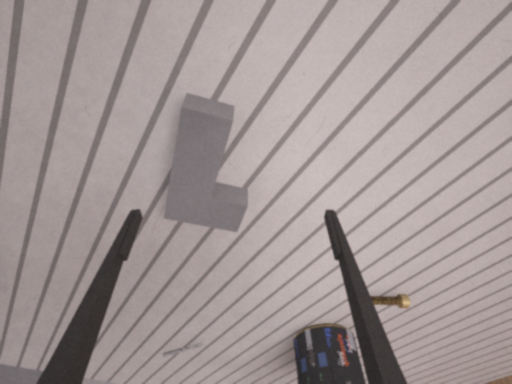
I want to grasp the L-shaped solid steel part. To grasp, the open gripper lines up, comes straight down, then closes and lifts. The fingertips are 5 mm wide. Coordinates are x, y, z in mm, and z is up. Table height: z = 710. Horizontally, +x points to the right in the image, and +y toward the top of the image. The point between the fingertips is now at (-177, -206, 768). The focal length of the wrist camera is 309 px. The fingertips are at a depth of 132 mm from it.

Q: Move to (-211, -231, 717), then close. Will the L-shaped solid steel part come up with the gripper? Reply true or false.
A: true

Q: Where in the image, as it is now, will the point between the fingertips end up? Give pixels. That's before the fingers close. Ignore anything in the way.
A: (182, 183)

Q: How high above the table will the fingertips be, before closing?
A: 7 mm
